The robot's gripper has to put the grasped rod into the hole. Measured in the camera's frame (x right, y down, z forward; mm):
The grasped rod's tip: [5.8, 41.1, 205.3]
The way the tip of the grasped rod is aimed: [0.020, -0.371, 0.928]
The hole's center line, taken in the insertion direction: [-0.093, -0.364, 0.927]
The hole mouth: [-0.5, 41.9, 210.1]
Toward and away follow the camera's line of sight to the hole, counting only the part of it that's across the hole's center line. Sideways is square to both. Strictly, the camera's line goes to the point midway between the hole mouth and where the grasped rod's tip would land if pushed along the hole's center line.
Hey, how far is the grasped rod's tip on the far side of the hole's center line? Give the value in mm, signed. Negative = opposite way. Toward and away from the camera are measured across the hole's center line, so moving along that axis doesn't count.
-1.5
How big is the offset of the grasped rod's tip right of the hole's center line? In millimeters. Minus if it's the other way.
6.3
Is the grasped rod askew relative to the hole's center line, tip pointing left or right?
right
